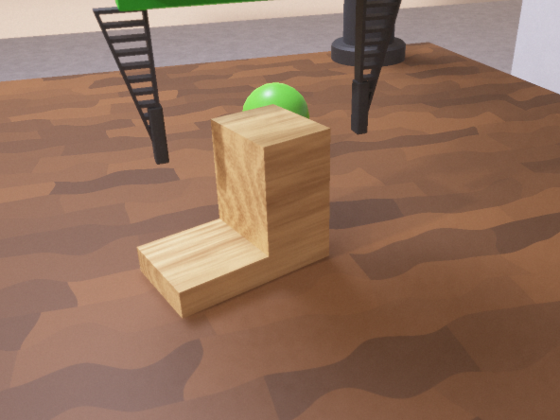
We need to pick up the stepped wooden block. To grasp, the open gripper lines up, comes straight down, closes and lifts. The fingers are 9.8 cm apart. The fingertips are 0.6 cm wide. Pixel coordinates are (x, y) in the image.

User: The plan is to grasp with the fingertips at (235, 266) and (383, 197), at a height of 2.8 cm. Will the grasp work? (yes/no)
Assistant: no
